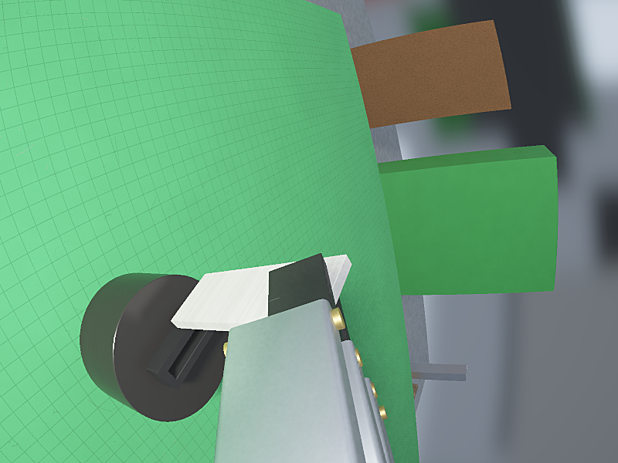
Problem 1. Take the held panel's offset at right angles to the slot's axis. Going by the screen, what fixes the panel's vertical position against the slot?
Bring it lower

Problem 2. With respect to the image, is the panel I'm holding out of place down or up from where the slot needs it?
up

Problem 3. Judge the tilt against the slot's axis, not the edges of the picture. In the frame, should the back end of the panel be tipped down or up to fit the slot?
down

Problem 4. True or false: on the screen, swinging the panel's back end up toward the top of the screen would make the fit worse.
True

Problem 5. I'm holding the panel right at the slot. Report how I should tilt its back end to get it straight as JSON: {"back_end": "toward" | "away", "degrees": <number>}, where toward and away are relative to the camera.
{"back_end": "away", "degrees": 6.6}
